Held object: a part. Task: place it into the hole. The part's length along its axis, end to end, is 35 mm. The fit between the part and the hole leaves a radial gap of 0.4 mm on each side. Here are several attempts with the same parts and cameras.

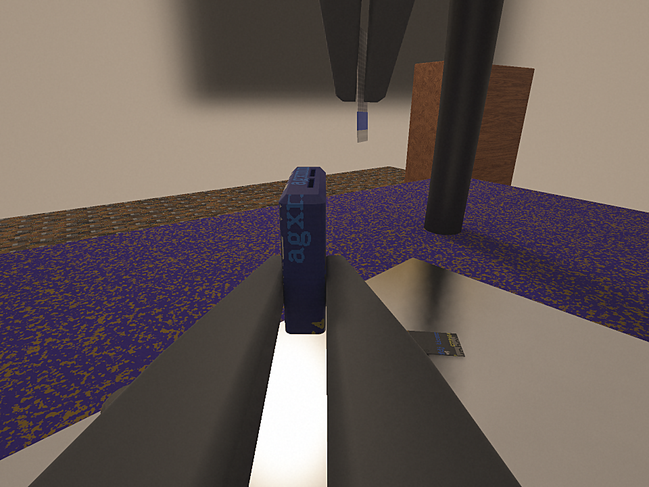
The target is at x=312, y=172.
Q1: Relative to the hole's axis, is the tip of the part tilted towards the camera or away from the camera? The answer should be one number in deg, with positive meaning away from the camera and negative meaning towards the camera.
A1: -4
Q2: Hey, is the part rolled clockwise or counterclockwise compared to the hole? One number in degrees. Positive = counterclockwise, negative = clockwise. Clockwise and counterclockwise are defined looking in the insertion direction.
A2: -21
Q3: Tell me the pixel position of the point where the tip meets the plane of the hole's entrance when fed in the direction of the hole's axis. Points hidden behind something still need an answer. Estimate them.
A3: x=361, y=168

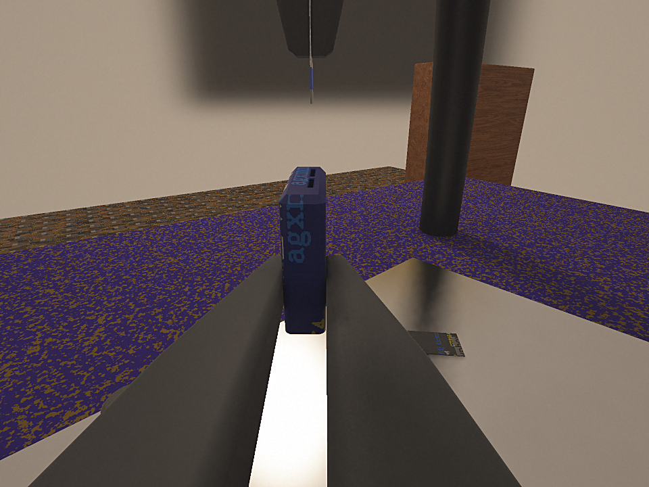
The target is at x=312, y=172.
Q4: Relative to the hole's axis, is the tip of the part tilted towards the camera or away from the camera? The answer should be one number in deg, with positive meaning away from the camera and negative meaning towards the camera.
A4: 0
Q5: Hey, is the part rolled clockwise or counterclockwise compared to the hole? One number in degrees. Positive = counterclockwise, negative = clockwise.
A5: 0
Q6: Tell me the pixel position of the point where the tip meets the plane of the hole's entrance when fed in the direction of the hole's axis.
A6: x=312, y=172

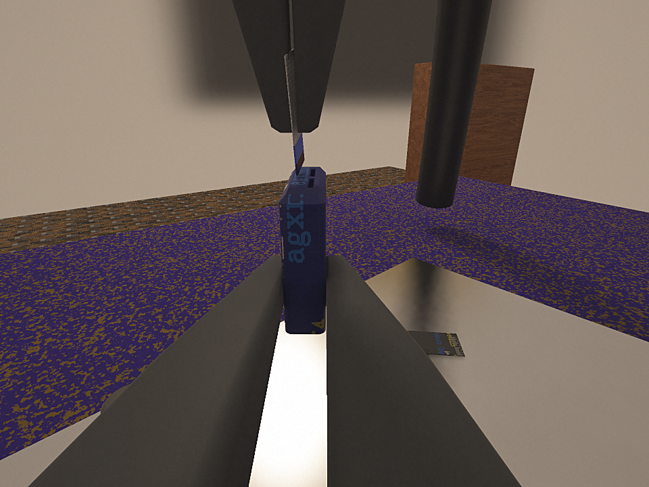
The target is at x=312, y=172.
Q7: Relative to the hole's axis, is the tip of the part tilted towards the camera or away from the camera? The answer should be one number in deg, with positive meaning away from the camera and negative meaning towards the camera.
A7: 15
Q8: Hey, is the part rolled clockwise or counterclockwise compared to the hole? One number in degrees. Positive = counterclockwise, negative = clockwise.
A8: -8
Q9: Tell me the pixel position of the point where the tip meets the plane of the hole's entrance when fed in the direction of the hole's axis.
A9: x=300, y=172

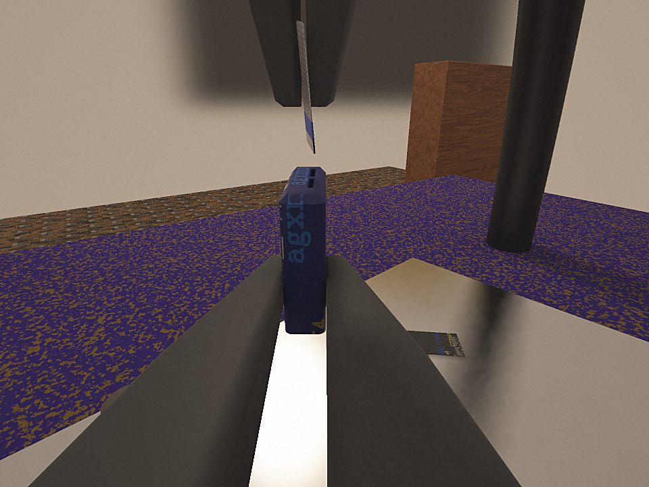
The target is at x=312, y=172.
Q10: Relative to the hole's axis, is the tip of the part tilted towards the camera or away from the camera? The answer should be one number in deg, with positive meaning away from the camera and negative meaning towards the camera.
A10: 14
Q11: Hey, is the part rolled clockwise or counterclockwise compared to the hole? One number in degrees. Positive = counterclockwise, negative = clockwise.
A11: 12
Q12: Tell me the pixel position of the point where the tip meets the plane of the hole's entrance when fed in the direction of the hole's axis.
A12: x=311, y=173

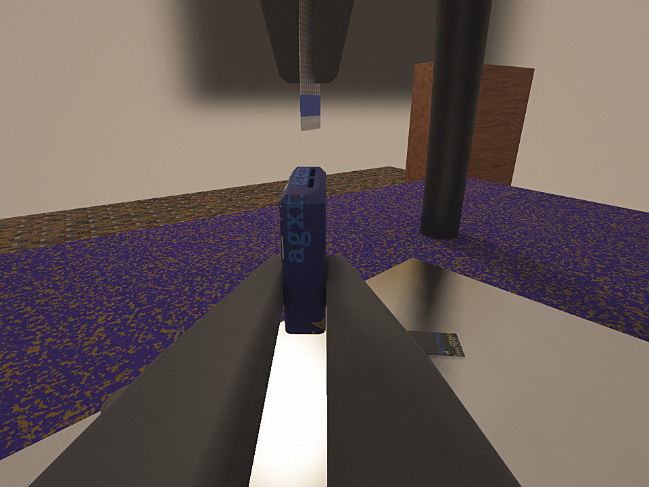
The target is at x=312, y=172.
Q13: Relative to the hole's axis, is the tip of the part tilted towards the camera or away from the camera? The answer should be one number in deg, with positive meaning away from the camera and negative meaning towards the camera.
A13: 0
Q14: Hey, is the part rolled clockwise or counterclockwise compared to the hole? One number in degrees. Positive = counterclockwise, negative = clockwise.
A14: -26
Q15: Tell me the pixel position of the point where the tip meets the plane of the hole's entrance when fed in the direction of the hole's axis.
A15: x=311, y=176
